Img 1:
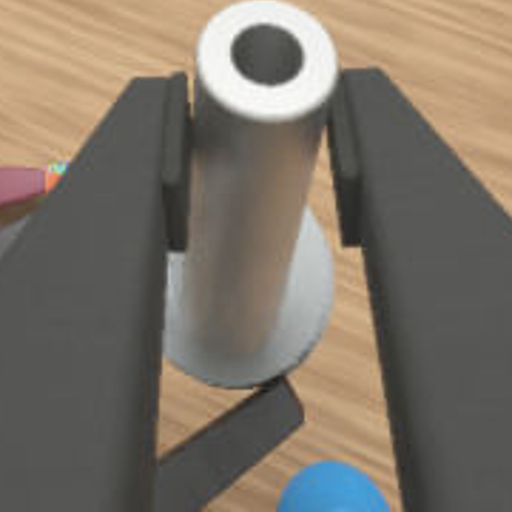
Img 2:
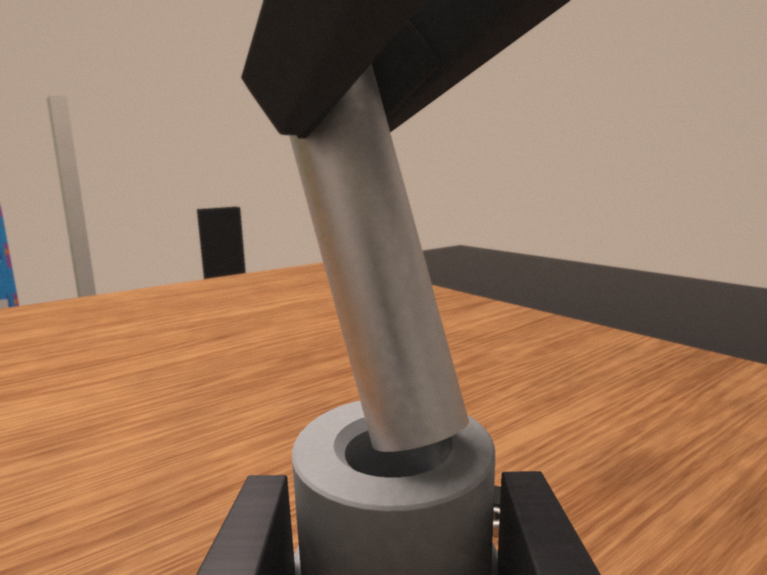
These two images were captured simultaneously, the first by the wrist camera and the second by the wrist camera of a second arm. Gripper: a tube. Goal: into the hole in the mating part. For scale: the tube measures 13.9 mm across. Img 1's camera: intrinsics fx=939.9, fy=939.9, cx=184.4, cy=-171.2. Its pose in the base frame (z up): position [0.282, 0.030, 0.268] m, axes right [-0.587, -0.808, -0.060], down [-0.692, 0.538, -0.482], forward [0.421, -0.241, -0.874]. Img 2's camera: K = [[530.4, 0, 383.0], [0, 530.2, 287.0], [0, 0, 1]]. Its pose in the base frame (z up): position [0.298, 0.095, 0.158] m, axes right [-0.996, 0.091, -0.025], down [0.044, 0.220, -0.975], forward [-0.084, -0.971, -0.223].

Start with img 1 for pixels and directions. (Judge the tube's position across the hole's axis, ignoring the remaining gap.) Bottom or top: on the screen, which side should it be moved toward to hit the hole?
top

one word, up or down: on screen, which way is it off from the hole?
down

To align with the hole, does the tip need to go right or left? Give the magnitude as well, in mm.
Left, 0.1 mm

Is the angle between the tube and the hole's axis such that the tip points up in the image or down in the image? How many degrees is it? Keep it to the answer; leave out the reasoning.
Down, 20°

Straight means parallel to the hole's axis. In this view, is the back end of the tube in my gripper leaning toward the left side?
No

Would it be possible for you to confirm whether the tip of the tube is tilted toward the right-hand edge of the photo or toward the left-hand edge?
It is tilted toward the left-hand edge.
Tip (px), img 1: [230, 303]
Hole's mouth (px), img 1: [229, 270]
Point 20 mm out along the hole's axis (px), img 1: [221, 262]
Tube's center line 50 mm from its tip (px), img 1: [259, 109]
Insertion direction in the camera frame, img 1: [0.09, 0.46, 0.88]
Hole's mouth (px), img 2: [393, 441]
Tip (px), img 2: [420, 432]
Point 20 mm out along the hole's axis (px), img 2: [390, 309]
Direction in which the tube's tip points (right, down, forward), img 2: [0.26, 0.96, -0.03]
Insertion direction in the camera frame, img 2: [0.02, 0.97, 0.26]
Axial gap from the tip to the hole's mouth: 2.7 mm
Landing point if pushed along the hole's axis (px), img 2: [420, 449]
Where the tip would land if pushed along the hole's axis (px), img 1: [231, 304]

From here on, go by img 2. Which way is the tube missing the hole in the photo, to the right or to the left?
It's missing it to the right.

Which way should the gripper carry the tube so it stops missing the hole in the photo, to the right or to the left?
It should carry it to the left.
